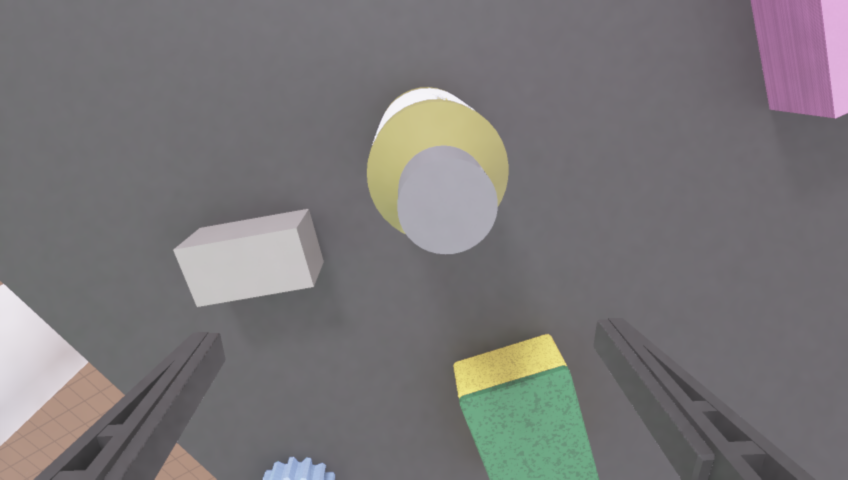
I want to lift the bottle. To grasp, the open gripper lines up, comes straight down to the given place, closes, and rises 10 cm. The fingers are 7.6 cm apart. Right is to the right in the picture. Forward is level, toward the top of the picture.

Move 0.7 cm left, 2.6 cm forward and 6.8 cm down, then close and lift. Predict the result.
It slips out of the fingers as they lift.

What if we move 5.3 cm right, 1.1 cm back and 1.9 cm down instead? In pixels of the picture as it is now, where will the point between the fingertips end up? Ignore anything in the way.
(615, 327)

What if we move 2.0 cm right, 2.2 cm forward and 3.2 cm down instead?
(488, 189)

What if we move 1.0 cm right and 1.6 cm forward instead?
(463, 266)

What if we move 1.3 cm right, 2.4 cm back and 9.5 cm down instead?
(439, 256)
